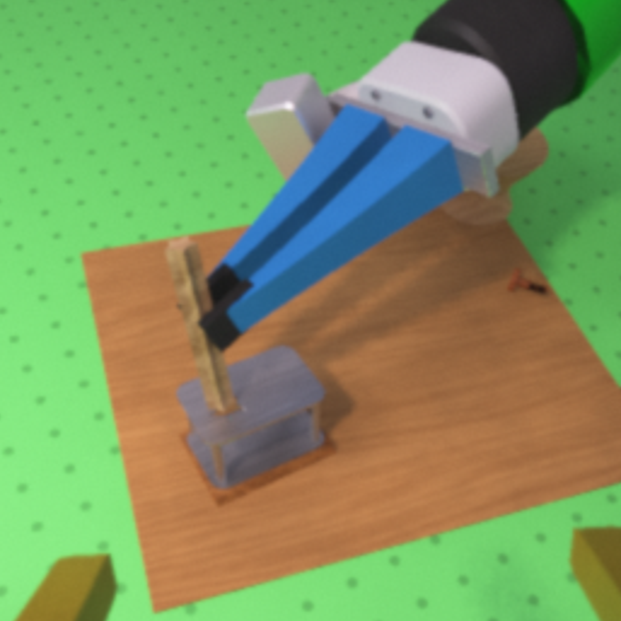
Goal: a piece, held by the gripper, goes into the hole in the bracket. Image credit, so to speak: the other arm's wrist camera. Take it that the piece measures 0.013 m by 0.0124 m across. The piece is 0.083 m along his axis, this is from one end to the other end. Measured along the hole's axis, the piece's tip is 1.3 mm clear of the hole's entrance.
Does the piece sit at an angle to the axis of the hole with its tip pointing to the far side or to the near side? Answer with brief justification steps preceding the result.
Tip at (220, 403)
50 mm back along its center line: (198, 314)
If it were straight, that would be at (207, 324)
The difference has a component of 12.7 px to the far side
At about 1.6 px/mm, that's 12.7 / 1.6 = 7.9 mm
Its tail end leans asin(7.9 / 50) = 9° that way, so its tip points to the near side
Answer: near side

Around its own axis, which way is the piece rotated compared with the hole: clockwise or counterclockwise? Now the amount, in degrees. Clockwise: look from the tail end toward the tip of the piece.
Hard to tell from this view: somewhere between 2° clockwise and 26° counterclockwise. I'd look again from closer, or from another side.

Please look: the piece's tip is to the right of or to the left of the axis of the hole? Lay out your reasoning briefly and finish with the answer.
Tip at (220, 403), hole at (227, 407)
Gap along the axis ≈ 1.3 mm
Pushed straight in, it lands at (221, 405)
Its miss has a component of 6.1 px left
Scale that way ≈ 2.12 px/mm
Offset = 6.1 / 2.12 = 2.9 mm
Answer: left

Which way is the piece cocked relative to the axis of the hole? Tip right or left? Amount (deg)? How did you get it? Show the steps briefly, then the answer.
Tip at (220, 403)
50 mm back along its center line: (198, 314)
If it were straight, that would be at (207, 324)
The difference has a component of 8.2 px left
At about 2.39 px/mm, that's 8.2 / 2.39 = 3.4 mm
Its tail end leans asin(3.4 / 50) = 4° that way, so its tip points right
Answer: right, 4°

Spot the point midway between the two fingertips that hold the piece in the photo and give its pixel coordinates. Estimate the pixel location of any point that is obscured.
(199, 328)

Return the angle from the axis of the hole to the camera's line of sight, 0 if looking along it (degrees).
41°

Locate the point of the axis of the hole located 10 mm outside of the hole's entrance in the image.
(225, 393)

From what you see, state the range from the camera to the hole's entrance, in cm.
33.1 cm

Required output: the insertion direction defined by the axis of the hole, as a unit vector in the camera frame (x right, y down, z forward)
[-0.01, 0.61, 0.79]

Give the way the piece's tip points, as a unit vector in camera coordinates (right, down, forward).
[0.09, 0.71, 0.70]
